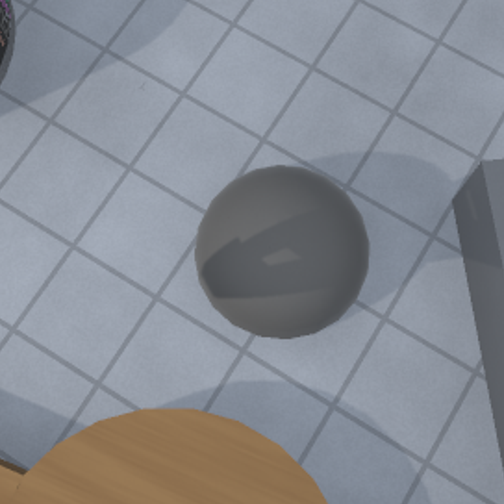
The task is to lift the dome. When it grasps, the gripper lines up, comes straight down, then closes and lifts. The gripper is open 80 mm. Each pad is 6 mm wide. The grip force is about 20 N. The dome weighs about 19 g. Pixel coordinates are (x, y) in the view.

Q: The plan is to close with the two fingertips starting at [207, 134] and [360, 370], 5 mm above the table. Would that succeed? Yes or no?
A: Yes
